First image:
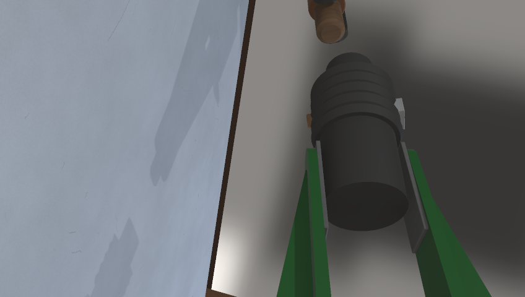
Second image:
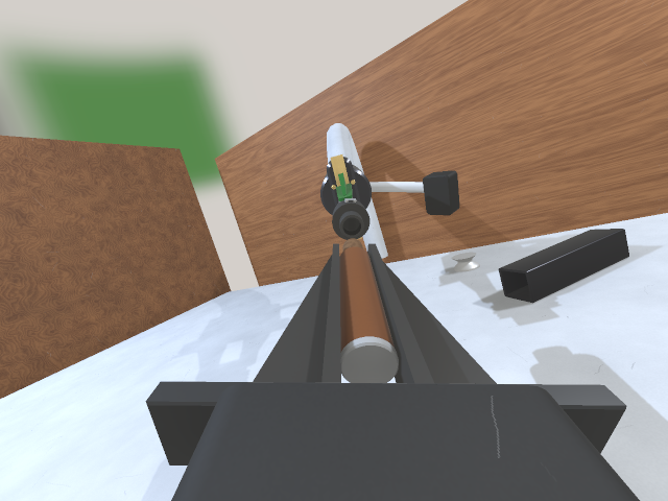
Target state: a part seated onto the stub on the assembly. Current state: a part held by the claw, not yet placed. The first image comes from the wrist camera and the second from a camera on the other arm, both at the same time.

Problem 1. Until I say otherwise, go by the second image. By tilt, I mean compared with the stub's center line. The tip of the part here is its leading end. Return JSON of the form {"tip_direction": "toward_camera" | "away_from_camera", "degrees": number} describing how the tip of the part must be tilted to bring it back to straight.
{"tip_direction": "away_from_camera", "degrees": 3}

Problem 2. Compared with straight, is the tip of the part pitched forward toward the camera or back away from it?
The tip is pitched forward toward the camera.

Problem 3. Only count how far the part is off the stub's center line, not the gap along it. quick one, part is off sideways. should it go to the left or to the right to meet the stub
to the left

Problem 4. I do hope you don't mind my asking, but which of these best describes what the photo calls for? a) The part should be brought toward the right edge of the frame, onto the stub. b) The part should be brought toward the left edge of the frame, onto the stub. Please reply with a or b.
b

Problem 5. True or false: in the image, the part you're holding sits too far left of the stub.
False

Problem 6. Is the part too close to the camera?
Yes.
